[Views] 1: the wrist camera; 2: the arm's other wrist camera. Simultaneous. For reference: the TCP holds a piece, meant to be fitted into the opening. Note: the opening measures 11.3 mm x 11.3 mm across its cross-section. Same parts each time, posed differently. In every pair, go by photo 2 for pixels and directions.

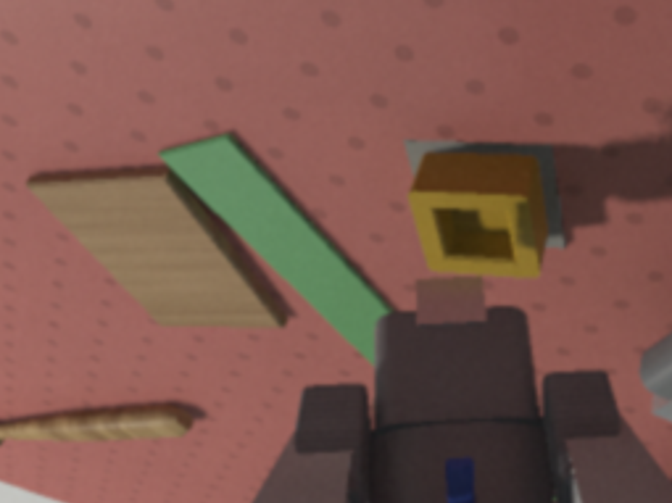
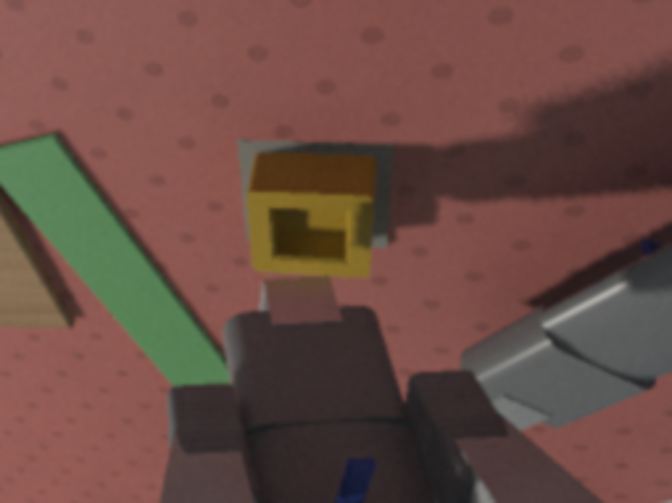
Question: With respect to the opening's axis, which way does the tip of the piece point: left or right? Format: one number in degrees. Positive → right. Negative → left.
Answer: -16
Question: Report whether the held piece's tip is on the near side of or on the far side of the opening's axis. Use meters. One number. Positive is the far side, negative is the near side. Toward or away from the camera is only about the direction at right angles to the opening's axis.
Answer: 0.0011
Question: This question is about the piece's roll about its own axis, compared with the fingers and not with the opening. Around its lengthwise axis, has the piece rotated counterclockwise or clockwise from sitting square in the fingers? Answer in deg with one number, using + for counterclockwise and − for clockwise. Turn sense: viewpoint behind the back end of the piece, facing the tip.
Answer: 0
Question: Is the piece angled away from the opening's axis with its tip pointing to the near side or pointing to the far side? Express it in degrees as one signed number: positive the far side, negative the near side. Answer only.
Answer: 3
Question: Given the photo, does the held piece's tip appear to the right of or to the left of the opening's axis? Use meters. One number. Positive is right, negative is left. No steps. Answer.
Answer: -0.0014
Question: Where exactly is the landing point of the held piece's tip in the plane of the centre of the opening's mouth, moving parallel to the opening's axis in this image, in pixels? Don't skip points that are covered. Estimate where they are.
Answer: (300, 239)

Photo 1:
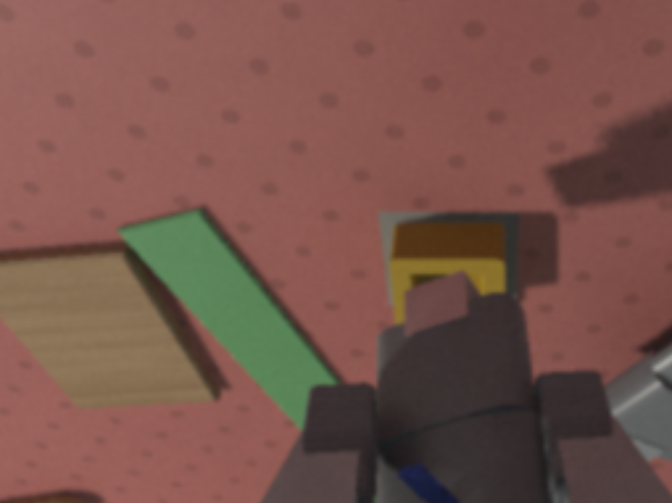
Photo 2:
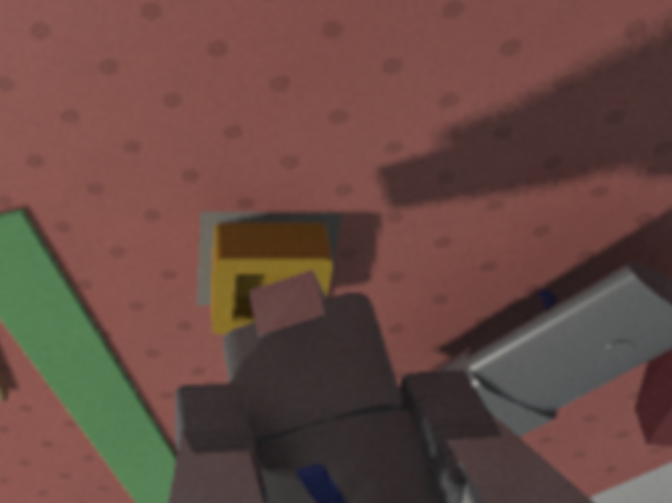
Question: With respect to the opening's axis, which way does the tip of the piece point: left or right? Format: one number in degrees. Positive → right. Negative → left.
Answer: -5
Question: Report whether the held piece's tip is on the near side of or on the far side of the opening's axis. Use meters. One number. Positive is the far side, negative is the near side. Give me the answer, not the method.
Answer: -0.0129
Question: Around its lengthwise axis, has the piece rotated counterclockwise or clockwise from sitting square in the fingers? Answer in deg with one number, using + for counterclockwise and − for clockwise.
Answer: 24
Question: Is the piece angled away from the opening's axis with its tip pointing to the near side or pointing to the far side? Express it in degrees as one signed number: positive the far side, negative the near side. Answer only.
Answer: -3
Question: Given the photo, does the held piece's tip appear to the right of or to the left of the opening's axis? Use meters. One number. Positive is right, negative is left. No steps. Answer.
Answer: 0.0033
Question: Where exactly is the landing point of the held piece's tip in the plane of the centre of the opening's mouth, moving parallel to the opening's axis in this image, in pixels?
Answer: (284, 243)

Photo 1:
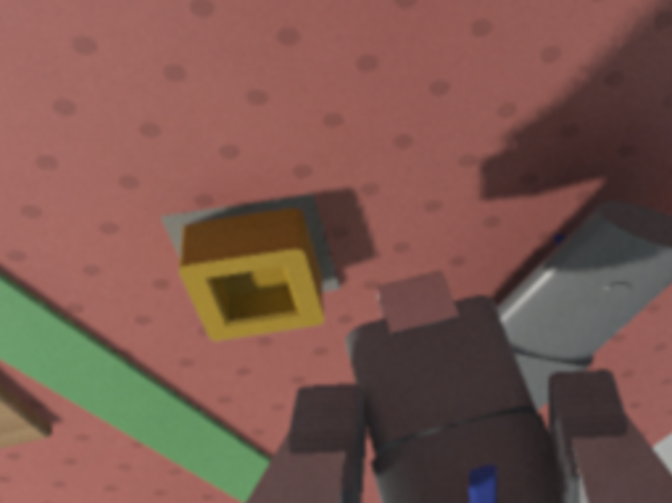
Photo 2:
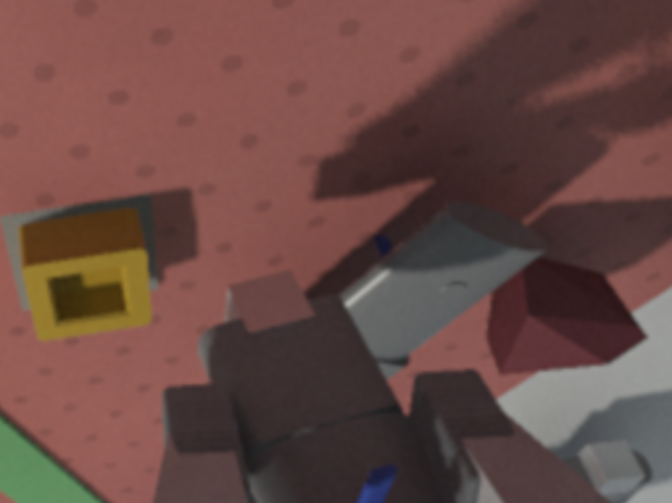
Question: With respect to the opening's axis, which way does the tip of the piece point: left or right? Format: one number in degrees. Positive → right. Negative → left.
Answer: -8
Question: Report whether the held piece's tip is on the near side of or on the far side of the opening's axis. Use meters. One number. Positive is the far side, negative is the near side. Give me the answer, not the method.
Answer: -0.0011
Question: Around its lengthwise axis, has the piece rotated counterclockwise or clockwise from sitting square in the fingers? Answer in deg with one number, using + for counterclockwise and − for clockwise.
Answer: 0
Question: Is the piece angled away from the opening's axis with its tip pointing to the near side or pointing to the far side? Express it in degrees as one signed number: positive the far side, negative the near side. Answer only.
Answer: -4
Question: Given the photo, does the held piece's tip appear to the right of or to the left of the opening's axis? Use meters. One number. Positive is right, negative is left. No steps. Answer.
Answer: 0.0250
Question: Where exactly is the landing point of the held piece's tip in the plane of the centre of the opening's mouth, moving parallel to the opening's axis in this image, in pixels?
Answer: (243, 257)

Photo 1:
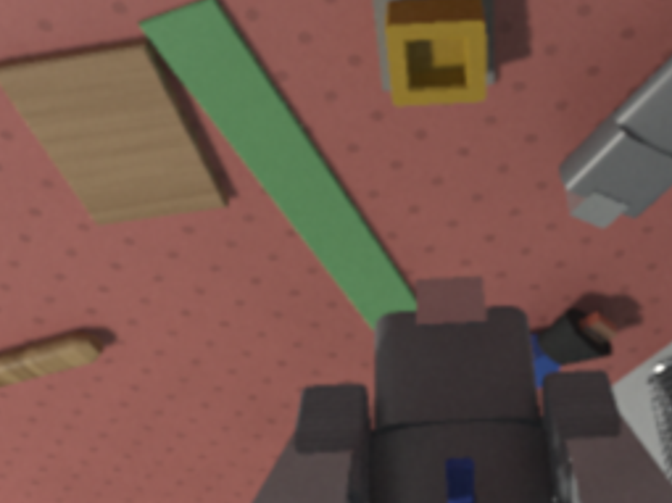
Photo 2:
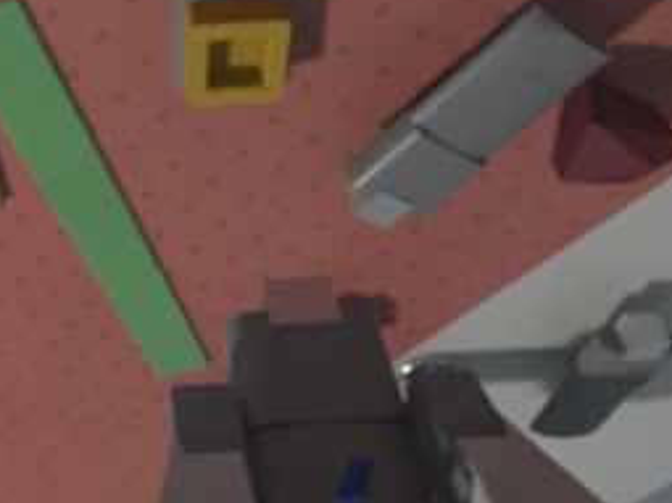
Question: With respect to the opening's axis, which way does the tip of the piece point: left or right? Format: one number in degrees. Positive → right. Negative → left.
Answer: 0
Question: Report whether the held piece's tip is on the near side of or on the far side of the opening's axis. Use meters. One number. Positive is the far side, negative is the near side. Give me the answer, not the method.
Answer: 0.0000
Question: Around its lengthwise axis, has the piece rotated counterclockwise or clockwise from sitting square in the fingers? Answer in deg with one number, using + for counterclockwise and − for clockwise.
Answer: 0
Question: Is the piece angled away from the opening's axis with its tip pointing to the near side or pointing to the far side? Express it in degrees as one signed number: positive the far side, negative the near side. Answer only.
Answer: 0
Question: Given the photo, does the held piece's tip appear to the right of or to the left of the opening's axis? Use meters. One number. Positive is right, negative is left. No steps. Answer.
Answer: 0.0000
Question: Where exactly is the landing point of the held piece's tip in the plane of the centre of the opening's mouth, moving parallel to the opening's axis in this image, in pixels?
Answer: (237, 65)
